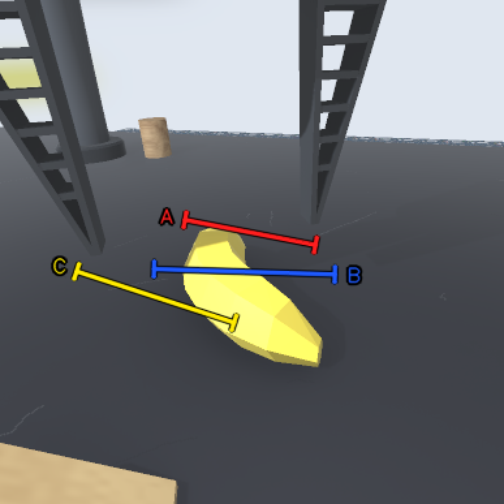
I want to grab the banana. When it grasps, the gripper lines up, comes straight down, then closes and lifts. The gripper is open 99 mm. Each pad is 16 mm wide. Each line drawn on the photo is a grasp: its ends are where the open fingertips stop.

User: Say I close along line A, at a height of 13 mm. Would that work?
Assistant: No.
